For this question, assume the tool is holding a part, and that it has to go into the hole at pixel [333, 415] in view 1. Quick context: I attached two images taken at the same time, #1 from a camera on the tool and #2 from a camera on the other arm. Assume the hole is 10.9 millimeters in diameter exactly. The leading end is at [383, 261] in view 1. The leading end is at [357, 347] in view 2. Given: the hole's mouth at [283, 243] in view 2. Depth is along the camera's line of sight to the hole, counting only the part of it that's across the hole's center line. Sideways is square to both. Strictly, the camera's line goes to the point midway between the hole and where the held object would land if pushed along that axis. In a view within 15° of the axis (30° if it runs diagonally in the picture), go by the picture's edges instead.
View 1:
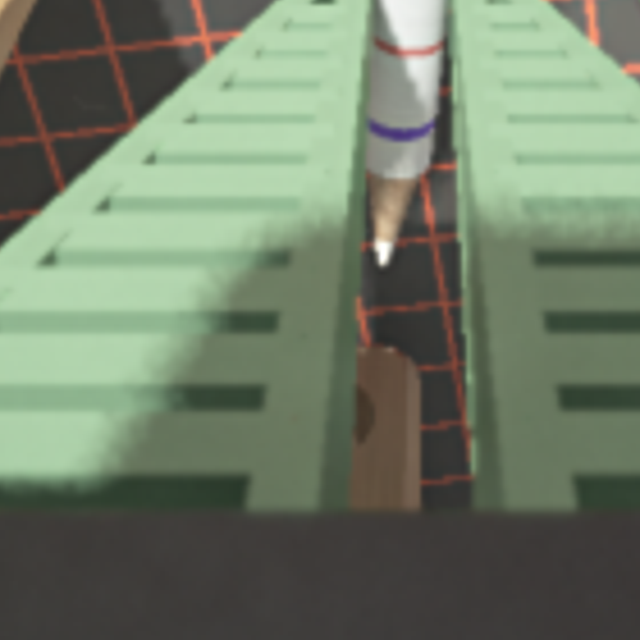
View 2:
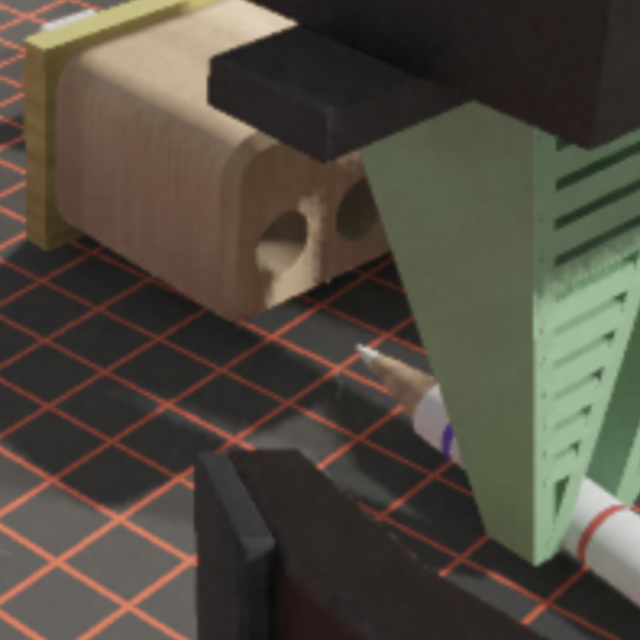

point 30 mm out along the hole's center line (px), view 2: [437, 329]
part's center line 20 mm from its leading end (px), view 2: [457, 423]
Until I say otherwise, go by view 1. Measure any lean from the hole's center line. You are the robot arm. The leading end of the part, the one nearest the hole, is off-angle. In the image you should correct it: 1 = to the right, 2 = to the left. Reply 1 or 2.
1
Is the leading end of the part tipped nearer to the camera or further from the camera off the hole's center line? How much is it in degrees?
2 degrees nearer
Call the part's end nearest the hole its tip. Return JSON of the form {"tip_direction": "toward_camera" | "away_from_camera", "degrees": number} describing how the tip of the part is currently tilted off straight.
{"tip_direction": "toward_camera", "degrees": 2}
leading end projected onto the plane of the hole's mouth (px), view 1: [385, 383]
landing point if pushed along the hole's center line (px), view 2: [249, 284]
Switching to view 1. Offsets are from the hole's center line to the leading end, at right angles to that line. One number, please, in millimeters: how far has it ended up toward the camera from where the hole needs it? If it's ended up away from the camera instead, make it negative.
-4.2 mm
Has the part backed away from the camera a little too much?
Yes
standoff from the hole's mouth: 21.7 mm
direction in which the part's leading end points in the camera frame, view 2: [-0.49, -0.43, 0.76]
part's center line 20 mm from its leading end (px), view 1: [397, 129]
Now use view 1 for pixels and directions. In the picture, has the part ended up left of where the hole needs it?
No
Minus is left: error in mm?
6.9 mm
